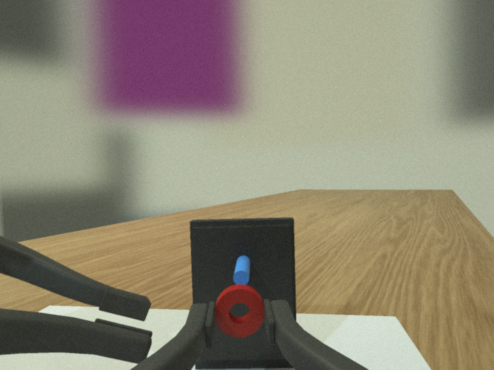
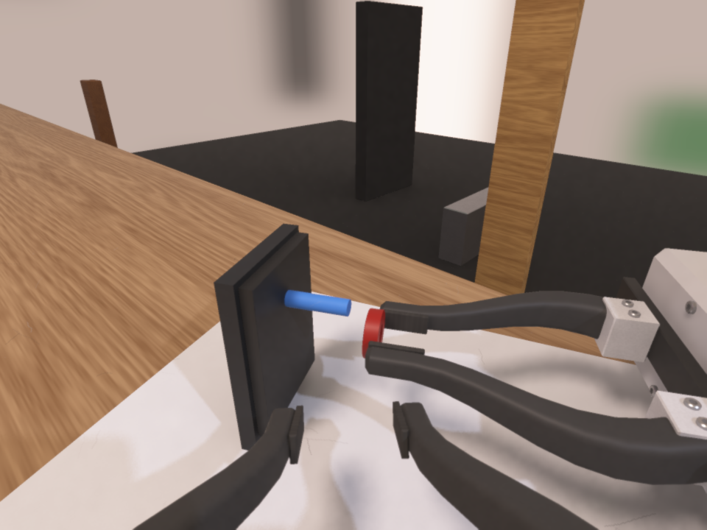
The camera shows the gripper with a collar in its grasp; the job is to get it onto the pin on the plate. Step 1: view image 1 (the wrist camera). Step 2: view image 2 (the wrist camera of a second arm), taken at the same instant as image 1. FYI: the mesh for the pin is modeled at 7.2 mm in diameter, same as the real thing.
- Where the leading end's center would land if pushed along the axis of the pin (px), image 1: (240, 300)
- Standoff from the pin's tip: 8 mm
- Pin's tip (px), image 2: (349, 308)
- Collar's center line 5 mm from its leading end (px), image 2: (378, 334)
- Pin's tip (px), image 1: (241, 278)
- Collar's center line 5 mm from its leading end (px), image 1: (239, 312)
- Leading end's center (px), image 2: (366, 332)
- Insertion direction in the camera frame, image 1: [0.03, -0.04, 1.00]
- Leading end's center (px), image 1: (239, 307)
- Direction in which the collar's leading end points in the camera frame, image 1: [-0.04, -0.06, 1.00]
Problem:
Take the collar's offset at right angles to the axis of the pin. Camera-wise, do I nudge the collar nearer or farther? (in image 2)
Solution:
nearer
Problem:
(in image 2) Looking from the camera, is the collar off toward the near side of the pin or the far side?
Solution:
Far side
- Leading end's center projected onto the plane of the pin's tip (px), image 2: (348, 329)
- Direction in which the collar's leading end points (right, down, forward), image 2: [-0.98, -0.11, 0.18]
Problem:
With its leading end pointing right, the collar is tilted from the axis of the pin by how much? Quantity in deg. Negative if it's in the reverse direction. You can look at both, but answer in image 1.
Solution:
-4
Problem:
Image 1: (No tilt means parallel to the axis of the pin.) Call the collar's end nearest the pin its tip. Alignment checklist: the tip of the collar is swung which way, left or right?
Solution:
left
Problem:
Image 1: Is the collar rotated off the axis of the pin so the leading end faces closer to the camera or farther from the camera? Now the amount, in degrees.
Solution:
0°
